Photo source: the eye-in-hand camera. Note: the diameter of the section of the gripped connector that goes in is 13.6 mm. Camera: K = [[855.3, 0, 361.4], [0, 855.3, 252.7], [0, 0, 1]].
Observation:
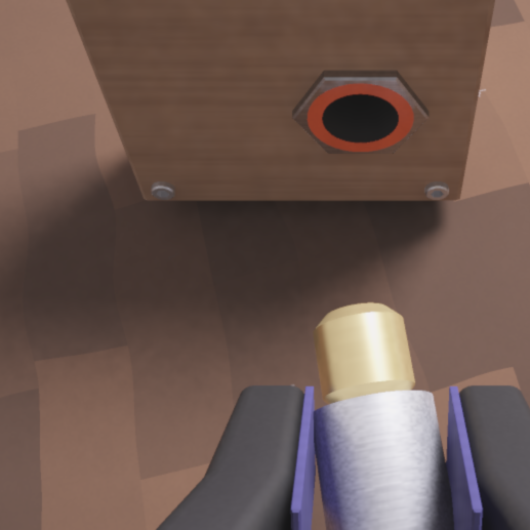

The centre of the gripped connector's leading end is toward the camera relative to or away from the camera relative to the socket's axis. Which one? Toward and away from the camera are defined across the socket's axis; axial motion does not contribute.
Toward
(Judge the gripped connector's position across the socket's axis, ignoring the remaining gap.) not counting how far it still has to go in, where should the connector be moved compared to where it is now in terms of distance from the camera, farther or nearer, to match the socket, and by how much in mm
farther, 8.9 mm
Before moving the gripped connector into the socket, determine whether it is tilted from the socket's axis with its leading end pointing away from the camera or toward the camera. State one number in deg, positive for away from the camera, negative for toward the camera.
-10
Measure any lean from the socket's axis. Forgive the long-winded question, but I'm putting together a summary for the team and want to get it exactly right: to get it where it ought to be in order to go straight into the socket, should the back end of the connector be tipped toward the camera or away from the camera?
Toward
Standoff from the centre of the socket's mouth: 44.3 mm
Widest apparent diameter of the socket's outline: 77 px
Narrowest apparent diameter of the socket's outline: 49 px
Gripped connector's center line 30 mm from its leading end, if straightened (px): x=355, y=518
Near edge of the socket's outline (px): x=360, y=93
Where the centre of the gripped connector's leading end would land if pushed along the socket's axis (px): x=356, y=86
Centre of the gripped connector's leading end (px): x=356, y=313
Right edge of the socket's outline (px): x=398, y=119
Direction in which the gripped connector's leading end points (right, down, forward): [-0.16, -0.93, 0.34]
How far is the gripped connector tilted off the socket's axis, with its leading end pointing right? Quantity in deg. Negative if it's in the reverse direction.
-9
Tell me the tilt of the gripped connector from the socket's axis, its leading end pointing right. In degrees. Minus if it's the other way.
-9
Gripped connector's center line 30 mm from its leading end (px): x=390, y=521
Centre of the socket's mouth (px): x=360, y=119
